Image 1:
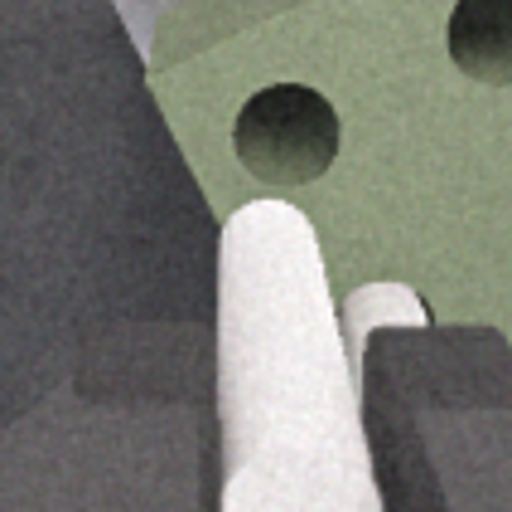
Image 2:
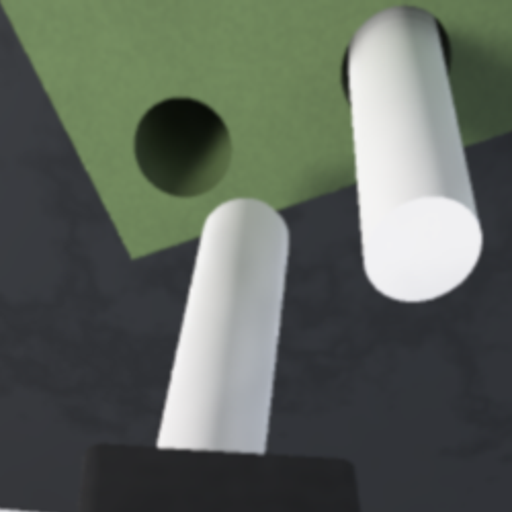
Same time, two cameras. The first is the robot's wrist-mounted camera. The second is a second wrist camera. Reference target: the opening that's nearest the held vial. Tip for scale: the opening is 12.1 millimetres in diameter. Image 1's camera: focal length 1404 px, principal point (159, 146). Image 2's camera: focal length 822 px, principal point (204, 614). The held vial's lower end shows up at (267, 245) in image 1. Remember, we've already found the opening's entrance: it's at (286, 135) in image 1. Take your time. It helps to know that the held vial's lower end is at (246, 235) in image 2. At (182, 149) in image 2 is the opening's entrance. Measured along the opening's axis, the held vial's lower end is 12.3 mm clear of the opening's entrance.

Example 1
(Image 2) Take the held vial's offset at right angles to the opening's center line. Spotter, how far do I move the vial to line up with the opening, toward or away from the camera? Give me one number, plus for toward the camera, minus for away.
+2.6 mm

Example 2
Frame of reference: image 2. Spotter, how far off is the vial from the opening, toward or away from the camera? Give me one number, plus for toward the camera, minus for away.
-2.6 mm

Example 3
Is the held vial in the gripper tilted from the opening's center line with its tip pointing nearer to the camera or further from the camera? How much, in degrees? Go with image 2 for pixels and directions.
nearer, 1 degree

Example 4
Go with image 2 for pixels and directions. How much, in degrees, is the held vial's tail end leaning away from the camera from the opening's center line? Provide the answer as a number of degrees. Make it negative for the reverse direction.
1

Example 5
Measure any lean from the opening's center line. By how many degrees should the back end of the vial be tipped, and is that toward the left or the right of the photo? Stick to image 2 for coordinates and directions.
4°, toward the right.

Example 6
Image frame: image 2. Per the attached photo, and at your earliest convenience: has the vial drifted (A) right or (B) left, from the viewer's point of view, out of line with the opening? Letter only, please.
A

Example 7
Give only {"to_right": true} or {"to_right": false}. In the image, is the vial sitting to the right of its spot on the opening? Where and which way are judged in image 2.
{"to_right": true}
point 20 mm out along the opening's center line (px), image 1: (297, 188)
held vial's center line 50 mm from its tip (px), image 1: (290, 439)
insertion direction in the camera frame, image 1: [0.03, -0.27, 0.96]
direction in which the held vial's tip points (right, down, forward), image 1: [0.04, -0.20, 0.98]
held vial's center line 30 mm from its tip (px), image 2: (216, 415)
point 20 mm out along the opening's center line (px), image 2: (169, 246)
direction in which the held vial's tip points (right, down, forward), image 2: [0.12, -0.83, 0.54]
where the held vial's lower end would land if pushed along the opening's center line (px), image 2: (249, 178)
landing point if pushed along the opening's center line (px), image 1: (263, 208)
